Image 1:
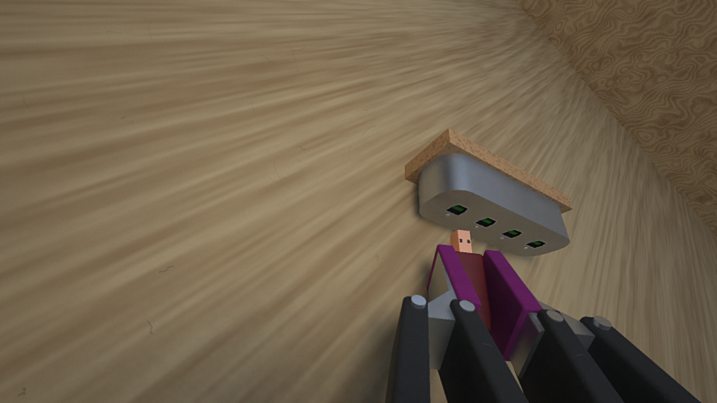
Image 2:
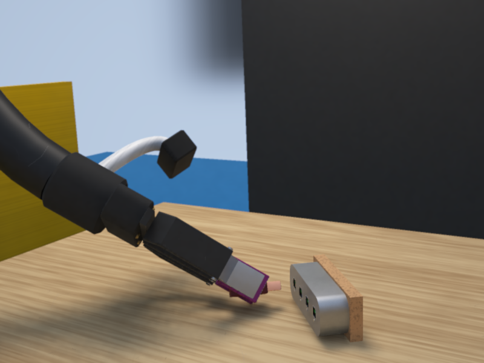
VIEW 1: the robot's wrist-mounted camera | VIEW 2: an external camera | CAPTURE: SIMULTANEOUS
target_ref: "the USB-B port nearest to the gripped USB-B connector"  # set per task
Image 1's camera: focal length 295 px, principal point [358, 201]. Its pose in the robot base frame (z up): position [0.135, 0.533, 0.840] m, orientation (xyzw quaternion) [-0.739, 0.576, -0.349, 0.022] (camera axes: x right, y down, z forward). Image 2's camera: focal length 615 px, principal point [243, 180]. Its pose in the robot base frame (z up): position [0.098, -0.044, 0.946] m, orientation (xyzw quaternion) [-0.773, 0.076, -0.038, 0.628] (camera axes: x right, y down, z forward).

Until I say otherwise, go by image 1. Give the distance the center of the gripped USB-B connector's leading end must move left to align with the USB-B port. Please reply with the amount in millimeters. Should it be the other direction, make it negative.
0
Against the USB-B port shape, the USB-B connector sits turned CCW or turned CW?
CCW
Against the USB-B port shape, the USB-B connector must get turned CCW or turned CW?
CW
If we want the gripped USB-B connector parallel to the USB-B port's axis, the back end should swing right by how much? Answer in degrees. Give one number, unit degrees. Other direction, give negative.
0
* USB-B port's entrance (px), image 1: [457, 209]
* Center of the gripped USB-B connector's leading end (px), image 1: [460, 233]
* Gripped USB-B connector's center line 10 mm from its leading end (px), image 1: [462, 253]
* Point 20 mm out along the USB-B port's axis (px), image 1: [461, 246]
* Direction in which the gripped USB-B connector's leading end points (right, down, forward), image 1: [0.09, -0.84, 0.54]
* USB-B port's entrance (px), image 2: [294, 283]
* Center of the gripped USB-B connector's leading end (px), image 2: [280, 285]
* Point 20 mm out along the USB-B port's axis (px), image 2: [271, 285]
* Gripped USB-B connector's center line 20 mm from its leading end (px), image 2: [256, 287]
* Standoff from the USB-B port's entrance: 13 mm
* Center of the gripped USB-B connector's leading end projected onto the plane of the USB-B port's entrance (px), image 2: [294, 283]
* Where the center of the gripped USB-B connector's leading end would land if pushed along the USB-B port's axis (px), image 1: [458, 210]
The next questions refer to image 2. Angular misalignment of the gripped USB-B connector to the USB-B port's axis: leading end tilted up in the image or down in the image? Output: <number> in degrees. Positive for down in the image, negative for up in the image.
0
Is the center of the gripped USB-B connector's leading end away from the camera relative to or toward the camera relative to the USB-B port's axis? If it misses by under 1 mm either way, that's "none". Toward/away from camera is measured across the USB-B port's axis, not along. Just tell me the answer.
none
